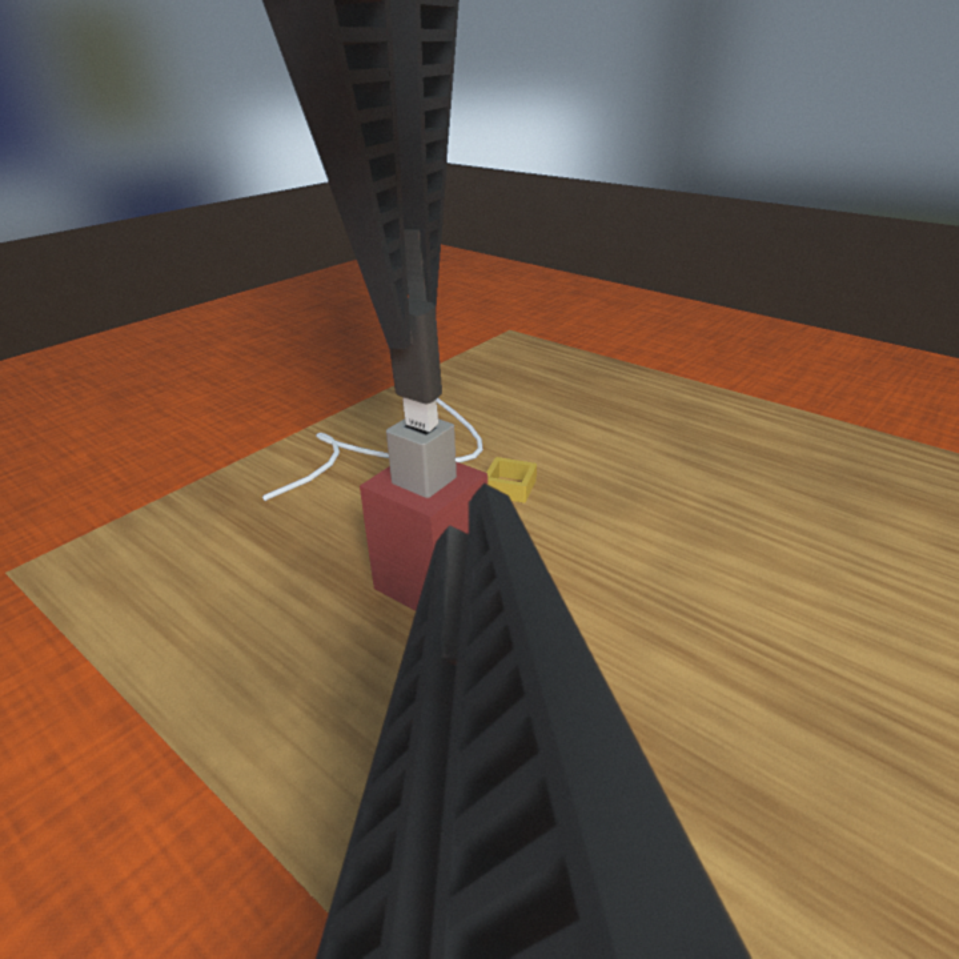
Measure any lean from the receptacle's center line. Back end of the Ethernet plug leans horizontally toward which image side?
Left

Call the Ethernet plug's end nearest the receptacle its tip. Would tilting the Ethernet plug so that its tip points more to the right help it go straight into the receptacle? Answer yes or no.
no

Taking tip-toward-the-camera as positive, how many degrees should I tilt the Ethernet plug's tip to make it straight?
6.6 degrees

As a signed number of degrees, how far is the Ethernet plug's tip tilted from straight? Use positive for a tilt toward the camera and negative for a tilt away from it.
-6.6°

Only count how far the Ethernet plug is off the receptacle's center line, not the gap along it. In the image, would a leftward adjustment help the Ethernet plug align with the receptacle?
Yes
